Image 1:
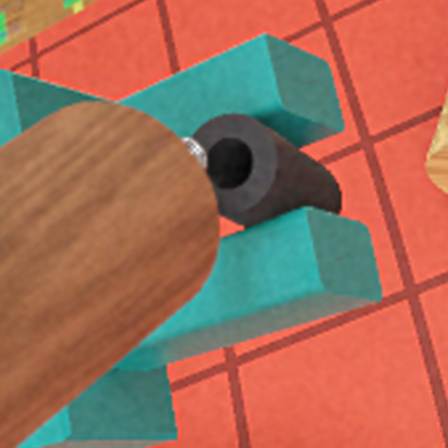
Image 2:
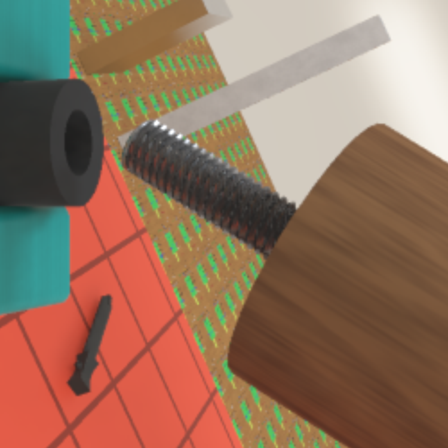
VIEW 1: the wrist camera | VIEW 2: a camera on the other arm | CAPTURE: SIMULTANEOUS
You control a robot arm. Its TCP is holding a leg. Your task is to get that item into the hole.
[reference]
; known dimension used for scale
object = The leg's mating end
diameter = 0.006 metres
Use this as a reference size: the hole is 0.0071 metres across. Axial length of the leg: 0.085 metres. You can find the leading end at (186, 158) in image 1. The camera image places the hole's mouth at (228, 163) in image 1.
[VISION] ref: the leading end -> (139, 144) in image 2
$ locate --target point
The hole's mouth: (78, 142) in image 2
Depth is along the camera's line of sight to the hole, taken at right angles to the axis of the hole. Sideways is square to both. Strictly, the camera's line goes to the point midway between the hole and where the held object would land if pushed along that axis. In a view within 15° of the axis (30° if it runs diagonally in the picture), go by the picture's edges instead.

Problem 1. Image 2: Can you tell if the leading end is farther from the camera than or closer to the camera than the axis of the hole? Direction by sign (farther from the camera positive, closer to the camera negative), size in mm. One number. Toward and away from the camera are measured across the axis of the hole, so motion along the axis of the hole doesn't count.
-2.6

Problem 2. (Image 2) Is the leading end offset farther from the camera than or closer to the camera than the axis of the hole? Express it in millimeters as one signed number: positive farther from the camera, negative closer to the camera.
-2.6

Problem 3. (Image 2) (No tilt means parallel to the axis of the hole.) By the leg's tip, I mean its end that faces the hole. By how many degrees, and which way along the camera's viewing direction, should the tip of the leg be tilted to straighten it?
10.4° toward the camera

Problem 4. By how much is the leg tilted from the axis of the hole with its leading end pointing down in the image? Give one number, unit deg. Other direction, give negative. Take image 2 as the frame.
-28.4

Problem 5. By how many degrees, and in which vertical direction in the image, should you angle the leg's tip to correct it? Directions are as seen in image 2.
28.4° down
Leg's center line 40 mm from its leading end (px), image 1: (27, 276)
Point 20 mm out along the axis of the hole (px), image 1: (161, 126)
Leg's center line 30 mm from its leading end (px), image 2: (398, 305)
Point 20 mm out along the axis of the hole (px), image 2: (264, 139)
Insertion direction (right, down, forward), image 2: [-0.91, 0.00, 0.41]
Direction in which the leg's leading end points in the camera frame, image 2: [-0.73, -0.48, 0.48]
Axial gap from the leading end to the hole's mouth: 7.8 mm
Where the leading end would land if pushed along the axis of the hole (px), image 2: (68, 145)
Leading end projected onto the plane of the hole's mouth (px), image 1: (211, 171)
